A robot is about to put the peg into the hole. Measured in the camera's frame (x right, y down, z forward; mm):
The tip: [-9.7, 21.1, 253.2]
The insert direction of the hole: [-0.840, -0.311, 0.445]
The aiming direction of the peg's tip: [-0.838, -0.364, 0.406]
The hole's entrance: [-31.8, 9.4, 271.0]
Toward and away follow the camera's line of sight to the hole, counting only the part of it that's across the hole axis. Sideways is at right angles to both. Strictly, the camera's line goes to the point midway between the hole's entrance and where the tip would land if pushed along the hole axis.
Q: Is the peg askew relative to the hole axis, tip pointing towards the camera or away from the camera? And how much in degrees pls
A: 3° towards
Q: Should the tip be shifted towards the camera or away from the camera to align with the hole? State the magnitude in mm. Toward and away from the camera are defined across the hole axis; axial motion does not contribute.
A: 4.6 mm away
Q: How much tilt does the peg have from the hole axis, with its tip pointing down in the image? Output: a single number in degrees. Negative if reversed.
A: -3
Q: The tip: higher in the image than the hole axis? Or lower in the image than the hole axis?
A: lower
